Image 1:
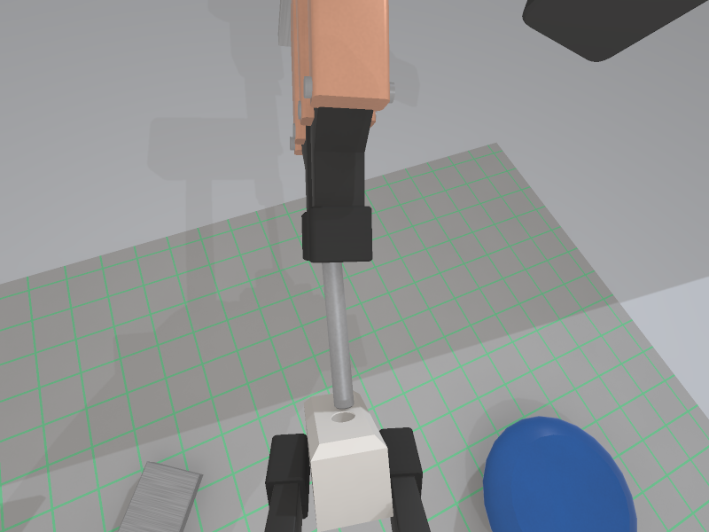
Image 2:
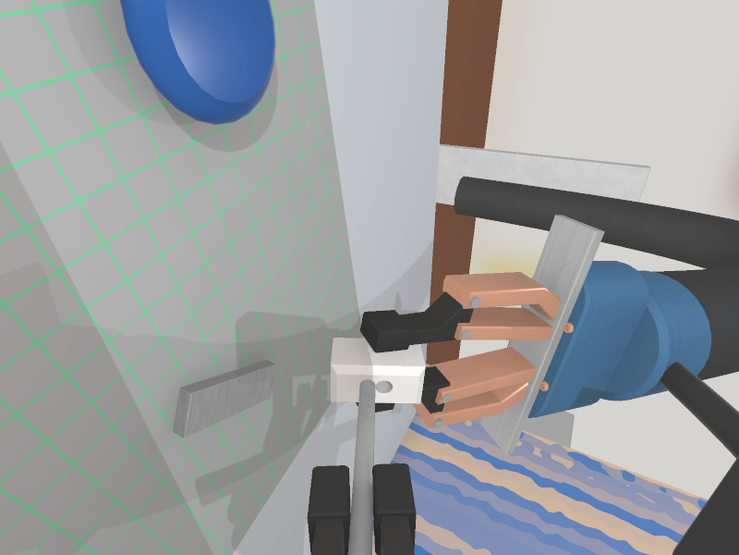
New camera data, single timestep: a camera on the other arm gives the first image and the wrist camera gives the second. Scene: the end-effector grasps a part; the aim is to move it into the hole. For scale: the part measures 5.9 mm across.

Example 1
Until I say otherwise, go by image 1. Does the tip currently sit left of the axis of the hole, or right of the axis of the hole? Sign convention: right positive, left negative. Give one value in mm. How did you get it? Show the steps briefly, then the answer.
Tip at [344, 405], hole at [342, 416]
Gap along the axis ≈ 0.3 mm
Pushed straight in, it lands at [344, 406]
Its miss has a component of 2.2 px right
Scale that way ≈ 3.53 px/mm
Offset = 2.2 / 3.53 = 0.6 mm
Answer: +0.6
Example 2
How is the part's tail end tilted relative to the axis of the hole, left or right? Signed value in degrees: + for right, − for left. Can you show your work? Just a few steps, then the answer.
Tip at [344, 405]
30 mm back along its center line: [335, 303]
If it were straight, that would be at [334, 304]
The difference has a component of 0.6 px right
At about 3.45 px/mm, that's 0.6 / 3.45 = 0.2 mm
Its tail end leans asin(0.2 / 30) = 0° that way
Answer: 0
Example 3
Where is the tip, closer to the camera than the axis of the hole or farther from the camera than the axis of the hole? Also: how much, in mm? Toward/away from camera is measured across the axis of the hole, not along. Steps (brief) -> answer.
Image 1: tip at [344, 405], hole at [342, 416]
Image 2: tip at [367, 385], hole at [384, 387]
Let g be the gap along the axis, d the offset away from image 1's camera, and s the offset to the right in image 1
s ≈ 0.6 mm
In image 1 it looks 2.8 mm out along the axis: 0.91 g + 0.41 d = 2.8
In image 2 it looks -6.1 mm across the axis (right is positive): -0.97 d + 0.23 s = -6.1
Solving: g = 0.2 mm, d = 6.4 mm
Answer: 6.4 mm farther
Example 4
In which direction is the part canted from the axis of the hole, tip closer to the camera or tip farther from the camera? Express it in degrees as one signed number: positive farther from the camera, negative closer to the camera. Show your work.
If it were straight, the part would be seen about 67° from end-on
It's seen about 70° from end-on
Its tail end leans 70 - 67 = 3° farther from the camera, so its tip points closer to the camera
Answer: -3
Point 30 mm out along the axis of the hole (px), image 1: [332, 308]
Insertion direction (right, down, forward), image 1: [0.09, 1.00, 0.04]
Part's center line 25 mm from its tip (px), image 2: [365, 438]
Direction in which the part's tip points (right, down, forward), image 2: [0.03, -0.43, 0.90]
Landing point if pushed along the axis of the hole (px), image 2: [367, 384]
